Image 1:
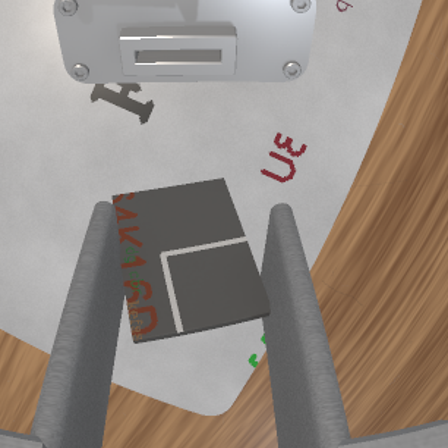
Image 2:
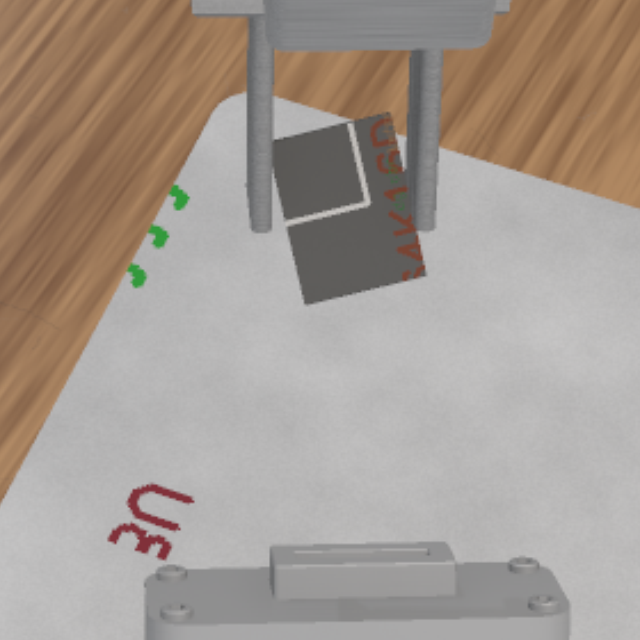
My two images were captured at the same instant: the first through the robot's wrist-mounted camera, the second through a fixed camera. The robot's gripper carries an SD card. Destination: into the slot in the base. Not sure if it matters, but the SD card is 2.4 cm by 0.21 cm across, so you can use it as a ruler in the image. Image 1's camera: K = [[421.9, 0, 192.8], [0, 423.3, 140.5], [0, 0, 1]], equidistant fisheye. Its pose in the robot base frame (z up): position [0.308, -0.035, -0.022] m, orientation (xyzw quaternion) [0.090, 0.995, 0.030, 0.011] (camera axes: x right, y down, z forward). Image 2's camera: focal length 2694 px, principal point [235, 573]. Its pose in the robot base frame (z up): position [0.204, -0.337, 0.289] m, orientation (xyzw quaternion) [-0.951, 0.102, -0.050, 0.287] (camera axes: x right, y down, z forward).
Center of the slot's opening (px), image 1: [178, 56]
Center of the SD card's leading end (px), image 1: [168, 189]
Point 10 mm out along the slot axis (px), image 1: [176, 74]
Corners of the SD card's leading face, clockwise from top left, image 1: [111, 194], [223, 177], [223, 183], [113, 201]
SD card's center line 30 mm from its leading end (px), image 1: [201, 318]
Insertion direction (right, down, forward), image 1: [0.01, -0.67, 0.74]
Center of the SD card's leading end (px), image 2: [365, 289]
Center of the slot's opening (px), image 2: [362, 553]
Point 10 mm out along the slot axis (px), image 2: [362, 504]
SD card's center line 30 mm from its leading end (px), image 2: [330, 137]
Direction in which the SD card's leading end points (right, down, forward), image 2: [0.23, 0.93, 0.30]
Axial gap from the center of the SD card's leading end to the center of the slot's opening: 52.8 mm
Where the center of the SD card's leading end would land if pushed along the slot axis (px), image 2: [362, 552]
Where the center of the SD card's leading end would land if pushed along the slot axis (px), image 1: [177, 58]
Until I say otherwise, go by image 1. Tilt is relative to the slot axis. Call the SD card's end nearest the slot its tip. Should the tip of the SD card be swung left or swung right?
It should be swung right.
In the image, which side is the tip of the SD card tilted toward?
Left
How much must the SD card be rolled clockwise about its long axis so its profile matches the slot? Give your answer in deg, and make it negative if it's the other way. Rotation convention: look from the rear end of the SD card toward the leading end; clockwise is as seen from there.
-1
